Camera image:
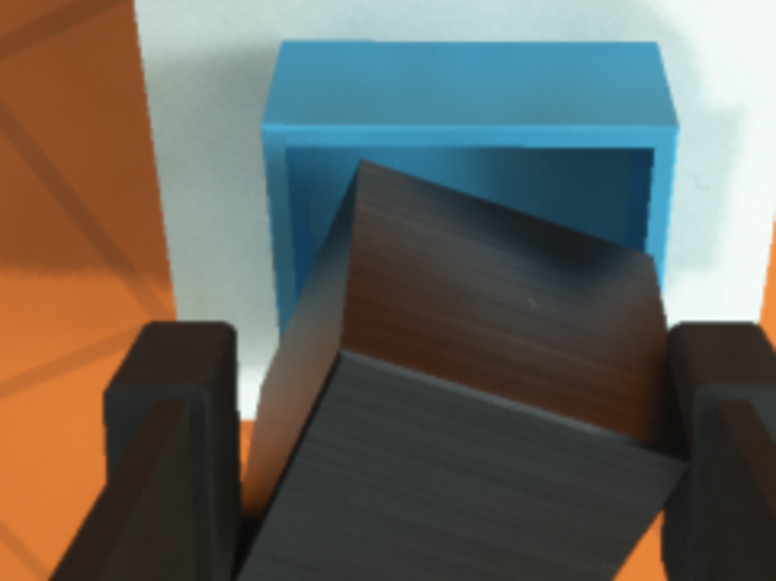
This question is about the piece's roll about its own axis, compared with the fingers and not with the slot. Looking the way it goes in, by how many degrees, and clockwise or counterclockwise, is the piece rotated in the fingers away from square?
It's rotated 21.9° clockwise away from square.
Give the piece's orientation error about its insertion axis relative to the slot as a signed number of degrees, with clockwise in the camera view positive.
21.9°
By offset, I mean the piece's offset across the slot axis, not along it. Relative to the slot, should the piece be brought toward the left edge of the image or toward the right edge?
It should be brought toward the right edge.
